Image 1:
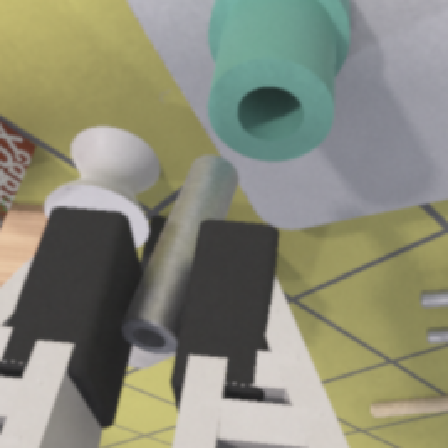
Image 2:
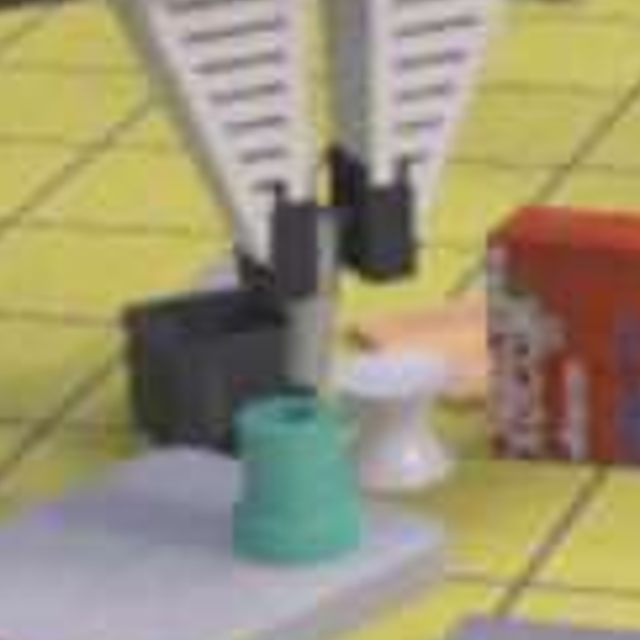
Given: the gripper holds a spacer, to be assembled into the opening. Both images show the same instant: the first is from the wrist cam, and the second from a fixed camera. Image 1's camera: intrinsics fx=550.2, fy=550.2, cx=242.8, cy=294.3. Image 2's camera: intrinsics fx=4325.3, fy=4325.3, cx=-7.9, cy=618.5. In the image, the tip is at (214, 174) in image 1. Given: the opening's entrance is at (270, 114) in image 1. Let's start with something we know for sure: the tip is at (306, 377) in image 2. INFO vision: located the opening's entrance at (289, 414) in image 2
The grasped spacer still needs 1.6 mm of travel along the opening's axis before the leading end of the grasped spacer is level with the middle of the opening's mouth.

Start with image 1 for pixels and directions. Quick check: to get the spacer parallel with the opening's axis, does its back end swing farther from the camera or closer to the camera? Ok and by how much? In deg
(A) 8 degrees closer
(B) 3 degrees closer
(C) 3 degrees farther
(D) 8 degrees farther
C
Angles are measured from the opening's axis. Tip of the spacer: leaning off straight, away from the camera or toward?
Away
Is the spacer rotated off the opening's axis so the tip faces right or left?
Right
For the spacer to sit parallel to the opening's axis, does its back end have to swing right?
Yes
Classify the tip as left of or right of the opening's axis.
Left
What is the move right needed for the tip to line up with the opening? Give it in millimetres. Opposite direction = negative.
6
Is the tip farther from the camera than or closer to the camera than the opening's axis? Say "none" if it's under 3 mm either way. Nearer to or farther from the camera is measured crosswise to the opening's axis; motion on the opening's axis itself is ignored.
Farther
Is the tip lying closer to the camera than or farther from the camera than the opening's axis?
Farther
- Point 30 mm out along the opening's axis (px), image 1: (247, 321)
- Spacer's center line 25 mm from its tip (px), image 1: (156, 319)
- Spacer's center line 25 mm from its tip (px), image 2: (322, 227)
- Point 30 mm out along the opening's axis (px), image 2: (278, 230)
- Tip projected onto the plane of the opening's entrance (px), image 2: (307, 387)
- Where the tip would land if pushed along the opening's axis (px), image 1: (216, 166)
